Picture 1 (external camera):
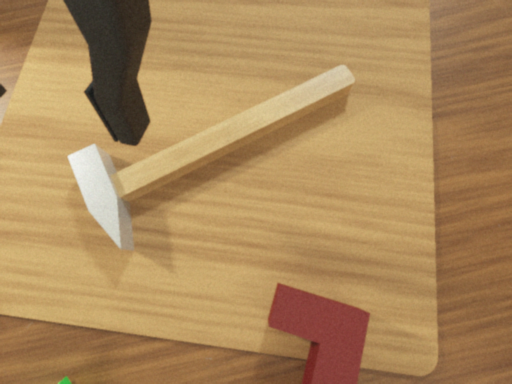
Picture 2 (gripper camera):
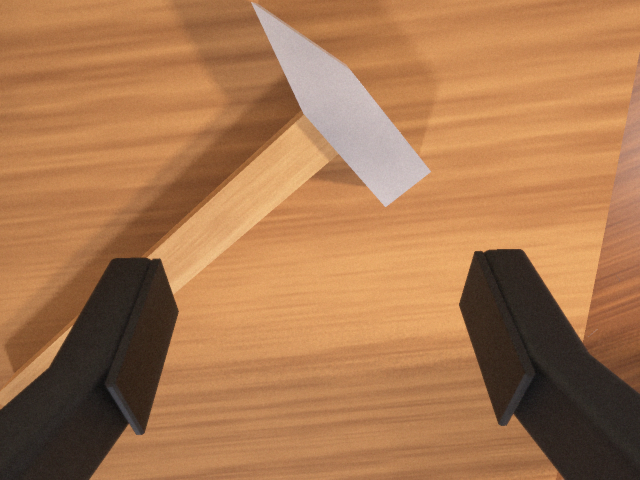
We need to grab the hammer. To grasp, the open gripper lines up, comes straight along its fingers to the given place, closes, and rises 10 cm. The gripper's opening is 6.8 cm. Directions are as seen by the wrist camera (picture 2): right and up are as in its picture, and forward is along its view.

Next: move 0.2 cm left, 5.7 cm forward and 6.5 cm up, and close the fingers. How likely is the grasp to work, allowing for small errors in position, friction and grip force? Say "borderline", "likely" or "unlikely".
likely

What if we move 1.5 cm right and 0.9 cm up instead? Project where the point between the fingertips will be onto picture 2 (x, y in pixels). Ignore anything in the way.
[383, 242]

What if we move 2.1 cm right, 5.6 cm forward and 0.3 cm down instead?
[379, 275]

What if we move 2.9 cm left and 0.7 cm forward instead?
[200, 279]

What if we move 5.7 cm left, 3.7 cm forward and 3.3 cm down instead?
[135, 376]

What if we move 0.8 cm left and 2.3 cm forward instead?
[290, 274]

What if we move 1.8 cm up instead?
[318, 204]

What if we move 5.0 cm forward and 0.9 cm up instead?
[318, 240]

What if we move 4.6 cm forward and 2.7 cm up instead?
[318, 187]
